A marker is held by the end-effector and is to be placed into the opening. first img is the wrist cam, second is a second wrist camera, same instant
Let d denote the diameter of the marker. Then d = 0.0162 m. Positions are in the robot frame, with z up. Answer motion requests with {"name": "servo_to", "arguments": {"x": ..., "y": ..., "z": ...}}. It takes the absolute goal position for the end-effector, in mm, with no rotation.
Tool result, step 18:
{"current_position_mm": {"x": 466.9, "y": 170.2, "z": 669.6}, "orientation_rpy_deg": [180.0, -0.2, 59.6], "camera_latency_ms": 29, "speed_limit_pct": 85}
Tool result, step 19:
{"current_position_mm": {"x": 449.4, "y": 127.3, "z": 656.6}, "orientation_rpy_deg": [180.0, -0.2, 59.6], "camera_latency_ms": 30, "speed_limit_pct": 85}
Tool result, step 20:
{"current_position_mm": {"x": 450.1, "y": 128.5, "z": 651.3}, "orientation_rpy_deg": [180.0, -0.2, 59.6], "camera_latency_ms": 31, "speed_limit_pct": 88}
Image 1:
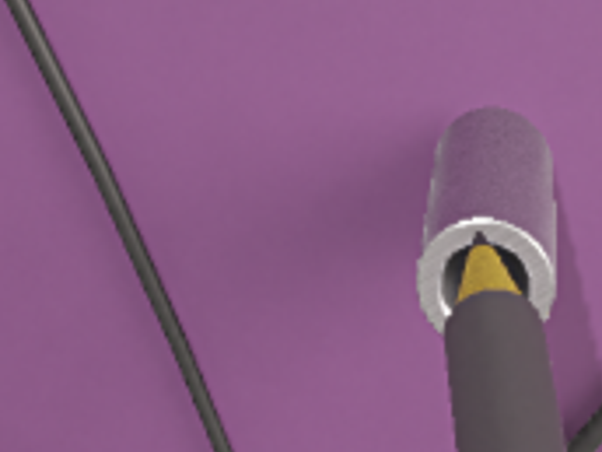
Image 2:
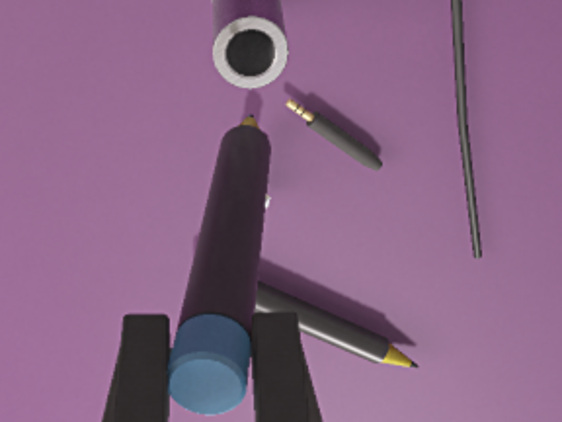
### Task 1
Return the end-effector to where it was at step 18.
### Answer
{"name": "servo_to", "arguments": {"x": 466.9, "y": 170.2, "z": 669.6}}
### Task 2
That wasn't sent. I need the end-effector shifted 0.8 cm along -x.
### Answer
{"name": "servo_to", "arguments": {"x": 442.1, "y": 128.5, "z": 651.3}}
